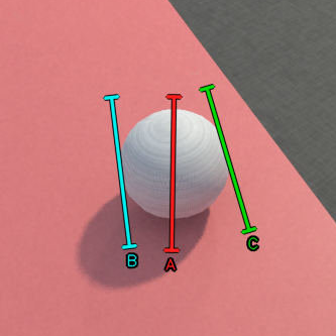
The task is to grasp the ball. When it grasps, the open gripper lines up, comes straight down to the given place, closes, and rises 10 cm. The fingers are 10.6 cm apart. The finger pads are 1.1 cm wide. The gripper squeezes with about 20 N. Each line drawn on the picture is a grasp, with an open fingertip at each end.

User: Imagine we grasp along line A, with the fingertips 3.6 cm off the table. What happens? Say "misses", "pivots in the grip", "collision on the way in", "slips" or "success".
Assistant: success
